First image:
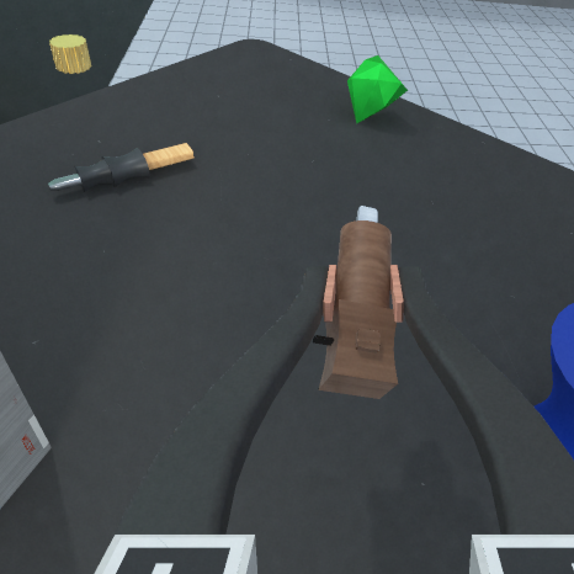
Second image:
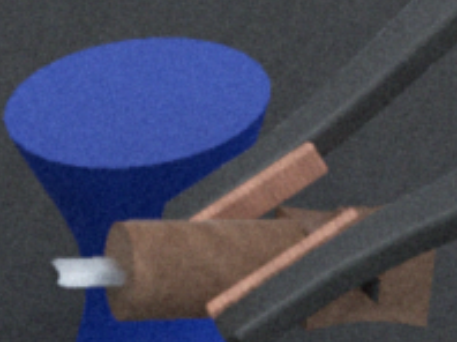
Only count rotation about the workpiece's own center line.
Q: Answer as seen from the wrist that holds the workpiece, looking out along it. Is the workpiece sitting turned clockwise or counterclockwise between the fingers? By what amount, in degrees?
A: clockwise, 18 degrees
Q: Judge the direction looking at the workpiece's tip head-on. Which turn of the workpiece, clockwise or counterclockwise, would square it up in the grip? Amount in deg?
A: clockwise, 18 degrees
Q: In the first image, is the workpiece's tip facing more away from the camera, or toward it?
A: away
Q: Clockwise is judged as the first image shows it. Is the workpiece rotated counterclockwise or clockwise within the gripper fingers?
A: clockwise
